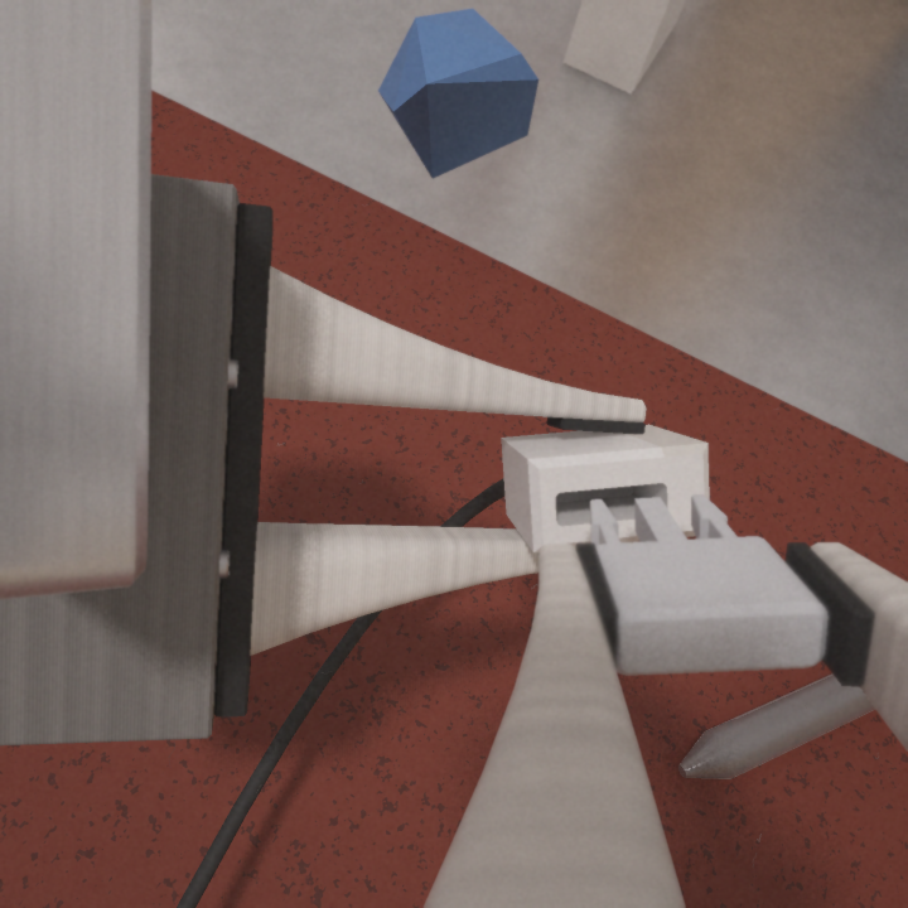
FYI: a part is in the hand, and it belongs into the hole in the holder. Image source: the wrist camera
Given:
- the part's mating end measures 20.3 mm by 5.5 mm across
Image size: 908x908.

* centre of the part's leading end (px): (646, 512)
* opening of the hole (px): (612, 504)
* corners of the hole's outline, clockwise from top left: (554, 493), (667, 482), (668, 515), (556, 526)
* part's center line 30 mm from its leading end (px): (696, 601)
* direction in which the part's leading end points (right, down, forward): [0.03, -0.30, 0.95]
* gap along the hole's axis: 16.8 mm
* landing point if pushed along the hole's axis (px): (615, 492)
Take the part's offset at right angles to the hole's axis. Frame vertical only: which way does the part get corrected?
Toward the bottom
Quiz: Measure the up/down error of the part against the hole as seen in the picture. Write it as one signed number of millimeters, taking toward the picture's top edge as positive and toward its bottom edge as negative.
+2.2 mm
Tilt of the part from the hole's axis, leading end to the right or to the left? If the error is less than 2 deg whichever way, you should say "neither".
right
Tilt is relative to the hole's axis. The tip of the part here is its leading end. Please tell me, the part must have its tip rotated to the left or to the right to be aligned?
To the left.
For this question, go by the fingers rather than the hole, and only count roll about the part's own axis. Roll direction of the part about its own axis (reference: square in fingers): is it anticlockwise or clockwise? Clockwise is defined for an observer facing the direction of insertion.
anticlockwise
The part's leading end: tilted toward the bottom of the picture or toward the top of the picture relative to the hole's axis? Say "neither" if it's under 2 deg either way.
up
